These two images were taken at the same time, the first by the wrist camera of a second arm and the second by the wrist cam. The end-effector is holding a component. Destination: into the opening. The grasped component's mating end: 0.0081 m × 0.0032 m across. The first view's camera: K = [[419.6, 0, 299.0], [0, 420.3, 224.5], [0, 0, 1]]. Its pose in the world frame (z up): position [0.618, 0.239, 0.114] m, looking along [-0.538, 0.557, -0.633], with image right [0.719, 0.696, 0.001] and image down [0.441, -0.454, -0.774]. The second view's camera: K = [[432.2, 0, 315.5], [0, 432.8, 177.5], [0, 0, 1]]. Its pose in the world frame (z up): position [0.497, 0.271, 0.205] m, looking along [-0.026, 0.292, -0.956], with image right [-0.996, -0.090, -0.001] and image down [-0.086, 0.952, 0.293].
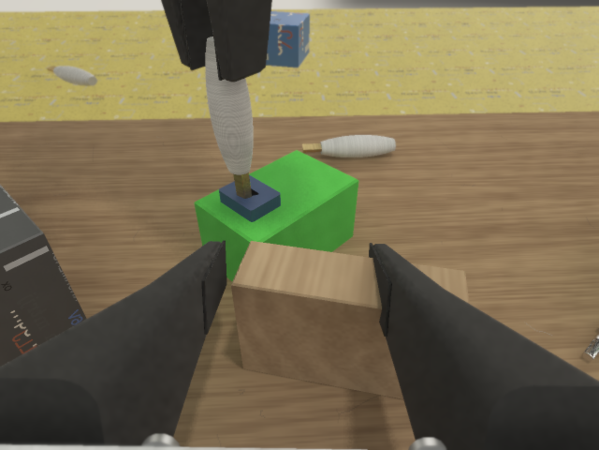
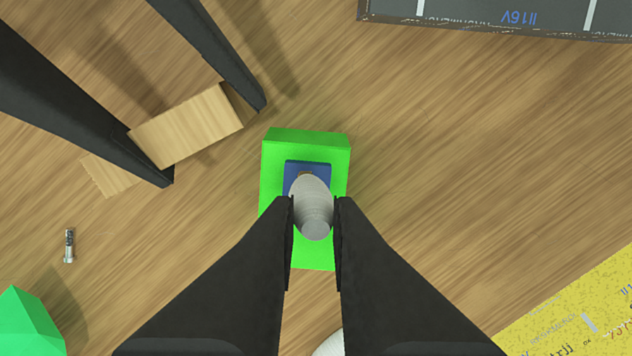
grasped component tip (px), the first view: [243, 195]
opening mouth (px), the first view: [249, 191]
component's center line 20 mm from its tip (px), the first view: [236, 153]
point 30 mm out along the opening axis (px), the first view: [243, 129]
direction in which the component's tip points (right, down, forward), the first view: [0.05, 0.81, 0.59]
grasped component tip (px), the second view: [305, 173]
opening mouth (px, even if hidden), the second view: [306, 182]
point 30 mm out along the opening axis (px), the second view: [305, 204]
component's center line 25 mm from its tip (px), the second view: [308, 191]
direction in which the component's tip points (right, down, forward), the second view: [-0.08, -0.30, 0.95]
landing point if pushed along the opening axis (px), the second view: [305, 173]
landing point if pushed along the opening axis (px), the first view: [243, 196]

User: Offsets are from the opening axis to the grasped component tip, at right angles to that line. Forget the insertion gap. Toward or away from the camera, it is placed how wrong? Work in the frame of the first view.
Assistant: Too much toward the camera

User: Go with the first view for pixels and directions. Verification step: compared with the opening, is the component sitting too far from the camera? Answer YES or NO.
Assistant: NO

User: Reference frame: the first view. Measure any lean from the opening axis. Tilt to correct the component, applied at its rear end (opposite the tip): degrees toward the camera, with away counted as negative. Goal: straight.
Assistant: 4°

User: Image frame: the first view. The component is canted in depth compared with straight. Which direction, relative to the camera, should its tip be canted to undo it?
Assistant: Away from the camera

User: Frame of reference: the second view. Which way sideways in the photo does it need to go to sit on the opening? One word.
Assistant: right
